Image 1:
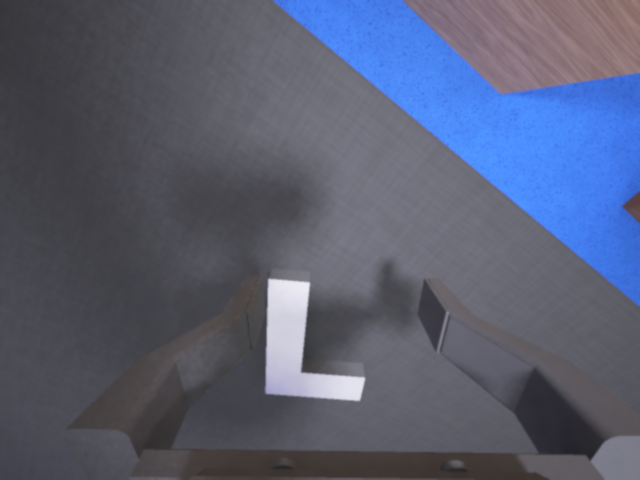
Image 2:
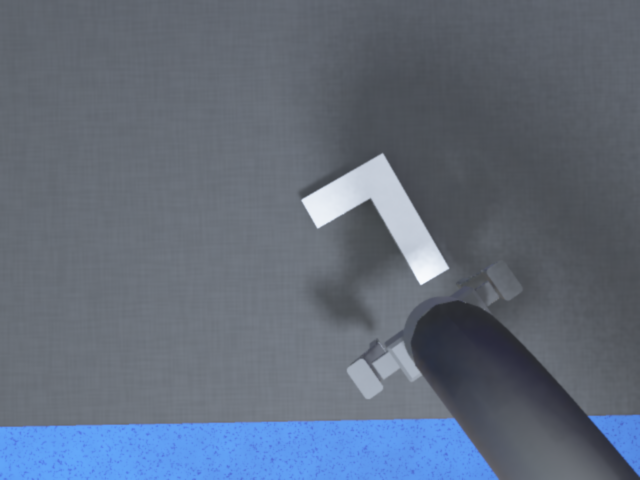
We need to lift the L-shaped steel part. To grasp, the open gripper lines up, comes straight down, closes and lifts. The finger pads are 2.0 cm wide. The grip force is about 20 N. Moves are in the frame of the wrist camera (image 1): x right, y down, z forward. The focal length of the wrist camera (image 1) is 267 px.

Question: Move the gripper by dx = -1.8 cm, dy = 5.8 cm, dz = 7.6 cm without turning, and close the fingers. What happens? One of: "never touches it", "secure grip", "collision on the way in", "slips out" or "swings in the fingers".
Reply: secure grip

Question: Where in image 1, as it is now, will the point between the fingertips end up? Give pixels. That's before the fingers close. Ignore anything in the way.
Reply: (310, 351)

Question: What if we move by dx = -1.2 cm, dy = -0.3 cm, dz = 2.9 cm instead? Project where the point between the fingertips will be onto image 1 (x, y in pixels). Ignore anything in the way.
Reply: (316, 280)
